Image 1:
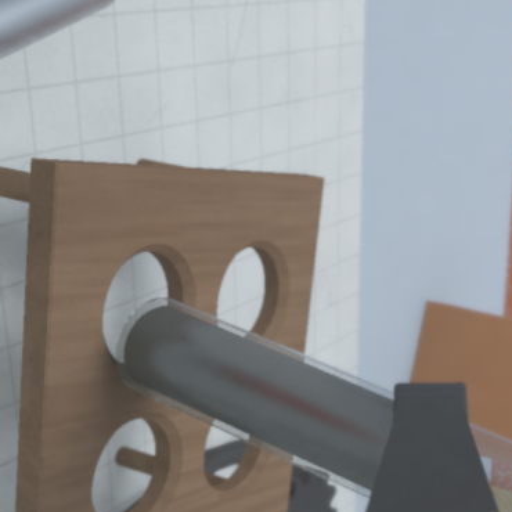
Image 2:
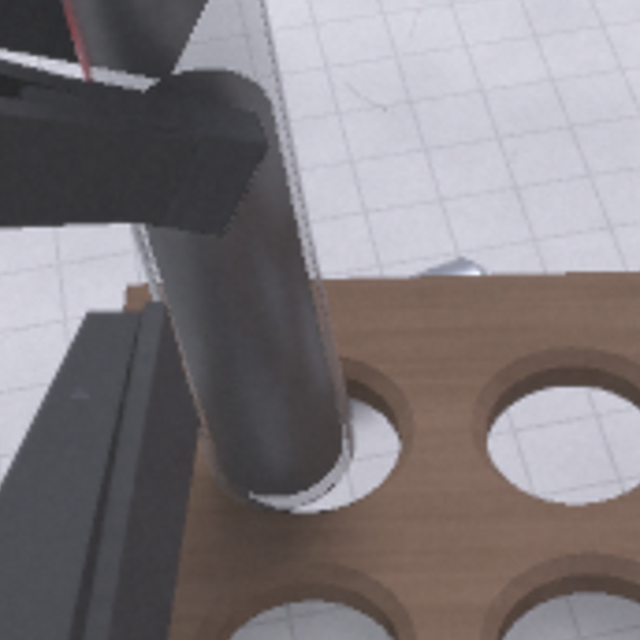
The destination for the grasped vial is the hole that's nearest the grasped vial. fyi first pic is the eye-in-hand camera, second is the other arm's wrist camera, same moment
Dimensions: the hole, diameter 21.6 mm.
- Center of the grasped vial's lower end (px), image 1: [149, 342]
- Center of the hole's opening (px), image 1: [152, 311]
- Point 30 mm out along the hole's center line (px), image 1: [289, 347]
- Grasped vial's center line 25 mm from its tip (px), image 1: [255, 389]
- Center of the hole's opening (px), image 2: [310, 431]
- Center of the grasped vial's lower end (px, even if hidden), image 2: [281, 450]
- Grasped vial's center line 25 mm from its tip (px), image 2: [247, 323]
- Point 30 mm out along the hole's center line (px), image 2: [290, 253]
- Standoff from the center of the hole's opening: 2 mm
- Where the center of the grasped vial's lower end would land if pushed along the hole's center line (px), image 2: [283, 463]
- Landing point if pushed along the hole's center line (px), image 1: [138, 339]
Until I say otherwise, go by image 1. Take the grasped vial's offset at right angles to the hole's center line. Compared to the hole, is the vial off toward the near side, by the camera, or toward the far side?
Toward the near side, 2 mm.
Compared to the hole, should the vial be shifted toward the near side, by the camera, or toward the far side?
Toward the far side, 2 mm.
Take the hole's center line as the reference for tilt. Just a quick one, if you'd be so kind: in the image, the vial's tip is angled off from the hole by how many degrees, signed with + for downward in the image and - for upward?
-7.0°
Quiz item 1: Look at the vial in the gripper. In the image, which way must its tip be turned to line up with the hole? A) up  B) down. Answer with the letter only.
B
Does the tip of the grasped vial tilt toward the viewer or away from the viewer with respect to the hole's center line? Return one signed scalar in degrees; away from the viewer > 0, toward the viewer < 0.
+1.8
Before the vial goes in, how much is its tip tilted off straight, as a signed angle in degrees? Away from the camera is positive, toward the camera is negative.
+1.8°
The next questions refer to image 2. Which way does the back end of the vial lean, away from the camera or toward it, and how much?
Toward the camera, 5.8 degrees.
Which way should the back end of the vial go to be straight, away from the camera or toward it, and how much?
Away from the camera, 5.8 degrees.
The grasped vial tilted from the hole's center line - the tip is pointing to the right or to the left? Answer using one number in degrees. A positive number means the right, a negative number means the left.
+4.3
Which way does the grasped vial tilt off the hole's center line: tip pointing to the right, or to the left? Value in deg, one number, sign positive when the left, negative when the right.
-4.3
